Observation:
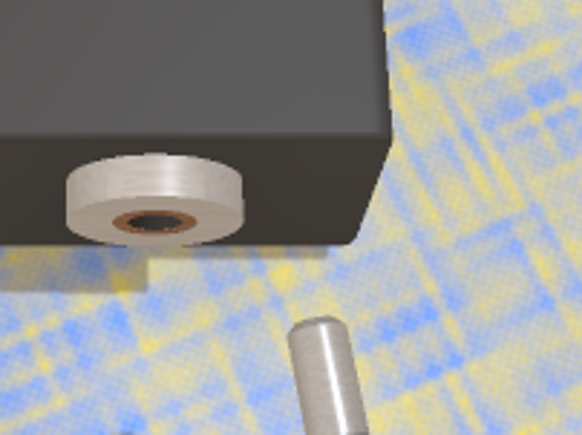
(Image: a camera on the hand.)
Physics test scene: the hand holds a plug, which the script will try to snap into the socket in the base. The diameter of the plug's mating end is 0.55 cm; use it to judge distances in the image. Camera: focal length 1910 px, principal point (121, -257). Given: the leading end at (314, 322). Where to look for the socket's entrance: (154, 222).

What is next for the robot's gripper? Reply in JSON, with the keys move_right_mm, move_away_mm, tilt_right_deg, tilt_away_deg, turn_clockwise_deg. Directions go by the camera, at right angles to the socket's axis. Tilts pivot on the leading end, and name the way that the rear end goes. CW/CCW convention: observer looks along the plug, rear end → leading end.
{"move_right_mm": -15.1, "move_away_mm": 23.7, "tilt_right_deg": -9, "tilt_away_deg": -1, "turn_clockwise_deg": 0}

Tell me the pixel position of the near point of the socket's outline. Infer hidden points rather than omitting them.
(153, 214)

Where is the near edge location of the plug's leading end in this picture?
(315, 317)

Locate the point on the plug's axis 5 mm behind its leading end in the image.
(326, 379)

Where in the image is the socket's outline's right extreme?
(182, 221)

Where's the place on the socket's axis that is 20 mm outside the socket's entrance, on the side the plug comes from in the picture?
(156, 421)

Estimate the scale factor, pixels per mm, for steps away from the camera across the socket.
2.8

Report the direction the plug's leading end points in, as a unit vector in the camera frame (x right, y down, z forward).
[-0.15, -0.86, 0.49]

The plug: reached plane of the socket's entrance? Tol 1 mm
no

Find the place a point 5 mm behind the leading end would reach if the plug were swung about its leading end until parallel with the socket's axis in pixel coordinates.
(317, 379)

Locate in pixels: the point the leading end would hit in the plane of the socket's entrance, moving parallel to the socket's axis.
(306, 147)

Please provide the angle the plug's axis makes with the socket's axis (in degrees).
9°
